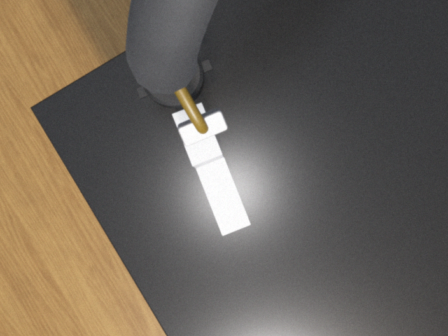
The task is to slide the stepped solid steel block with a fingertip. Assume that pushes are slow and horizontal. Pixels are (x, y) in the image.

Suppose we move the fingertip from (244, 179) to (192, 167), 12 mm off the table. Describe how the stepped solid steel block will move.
It slides, and turns clockwise by about 30° (seen from above).
